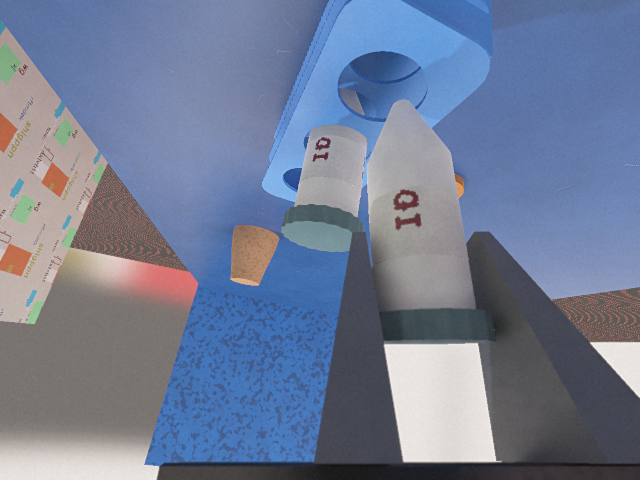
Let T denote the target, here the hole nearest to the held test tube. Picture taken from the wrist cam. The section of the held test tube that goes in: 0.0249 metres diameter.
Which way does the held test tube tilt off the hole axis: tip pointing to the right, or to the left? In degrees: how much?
9.3° left

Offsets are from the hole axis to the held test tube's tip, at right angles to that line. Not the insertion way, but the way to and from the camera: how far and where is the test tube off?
4 mm too far from the camera

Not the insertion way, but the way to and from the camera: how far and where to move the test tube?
4 mm closer to the camera

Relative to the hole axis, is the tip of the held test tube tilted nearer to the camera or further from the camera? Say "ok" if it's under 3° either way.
ok

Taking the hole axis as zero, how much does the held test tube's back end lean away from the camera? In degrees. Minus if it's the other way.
1.2

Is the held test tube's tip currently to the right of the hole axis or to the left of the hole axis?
Right
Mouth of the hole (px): (381, 91)
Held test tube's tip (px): (401, 106)
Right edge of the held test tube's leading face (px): (411, 105)
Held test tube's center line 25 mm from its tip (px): (408, 173)
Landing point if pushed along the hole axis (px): (401, 101)
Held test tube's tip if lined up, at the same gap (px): (380, 96)
